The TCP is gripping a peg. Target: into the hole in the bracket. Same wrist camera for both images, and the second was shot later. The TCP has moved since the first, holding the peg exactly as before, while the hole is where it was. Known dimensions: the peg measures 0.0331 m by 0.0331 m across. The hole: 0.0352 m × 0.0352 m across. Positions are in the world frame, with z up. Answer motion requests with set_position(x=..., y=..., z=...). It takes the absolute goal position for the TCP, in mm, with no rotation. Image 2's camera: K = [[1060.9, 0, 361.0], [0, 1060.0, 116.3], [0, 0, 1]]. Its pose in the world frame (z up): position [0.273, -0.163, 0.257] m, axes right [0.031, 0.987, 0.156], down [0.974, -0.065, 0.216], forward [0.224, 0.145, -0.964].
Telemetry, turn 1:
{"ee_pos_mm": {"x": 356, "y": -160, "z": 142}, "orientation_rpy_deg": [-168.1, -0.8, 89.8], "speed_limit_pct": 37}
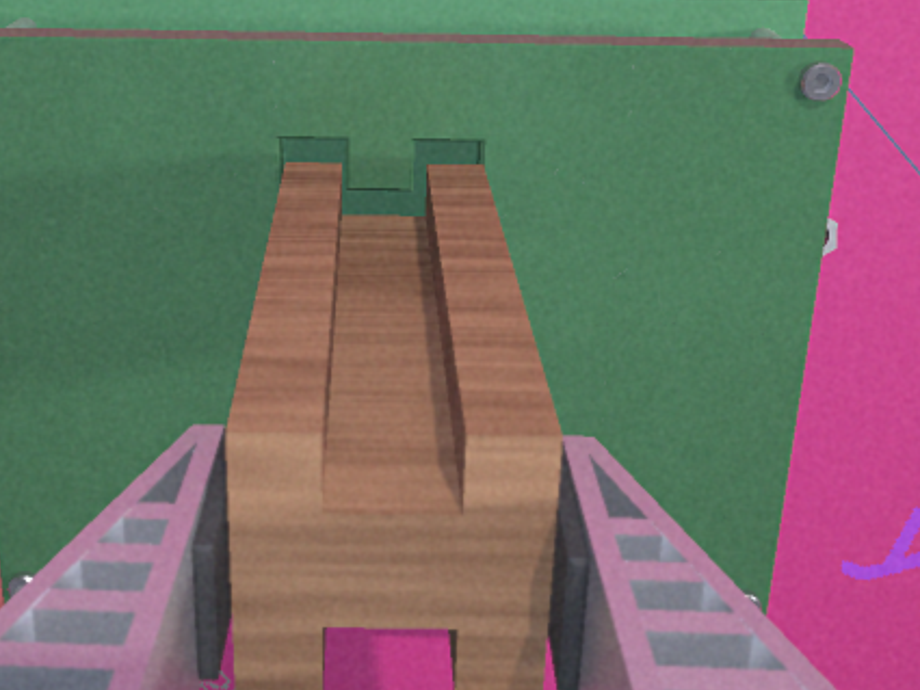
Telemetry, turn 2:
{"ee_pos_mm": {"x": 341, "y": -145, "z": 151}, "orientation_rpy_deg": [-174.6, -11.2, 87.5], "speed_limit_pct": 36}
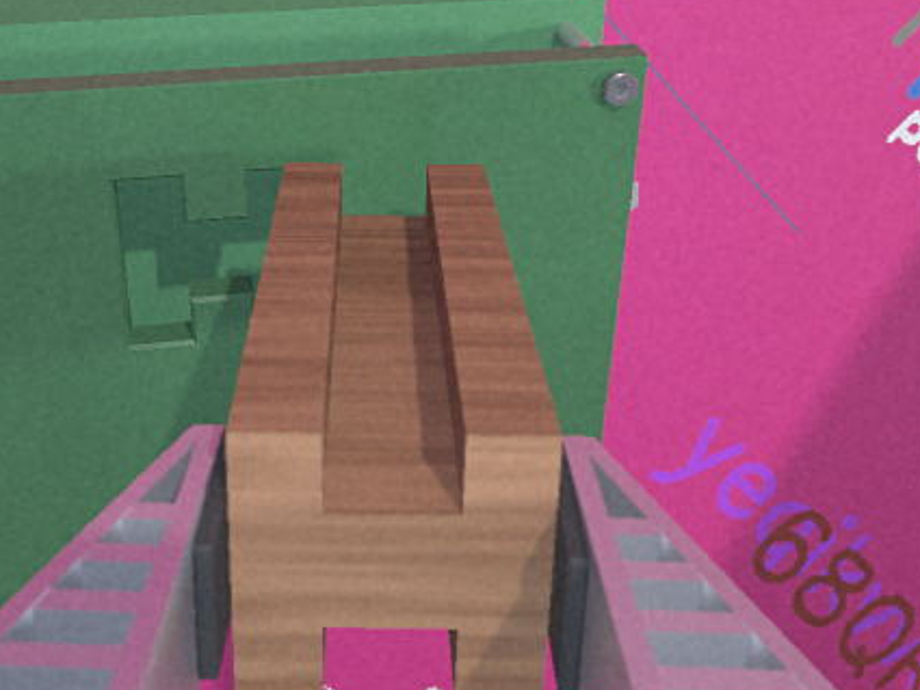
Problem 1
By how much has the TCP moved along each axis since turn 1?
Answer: {"x": -15, "y": 15, "z": 9}
